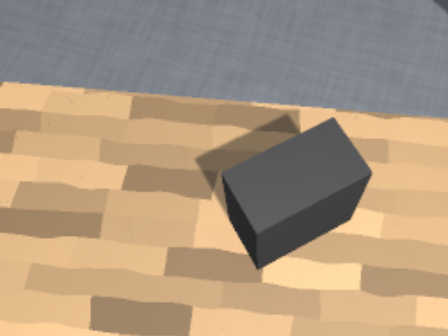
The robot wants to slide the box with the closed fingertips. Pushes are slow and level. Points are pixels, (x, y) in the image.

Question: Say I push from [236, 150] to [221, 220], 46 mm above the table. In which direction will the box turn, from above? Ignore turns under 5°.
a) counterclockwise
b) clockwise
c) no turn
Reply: a

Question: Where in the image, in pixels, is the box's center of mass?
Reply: [293, 198]

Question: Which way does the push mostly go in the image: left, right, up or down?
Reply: down
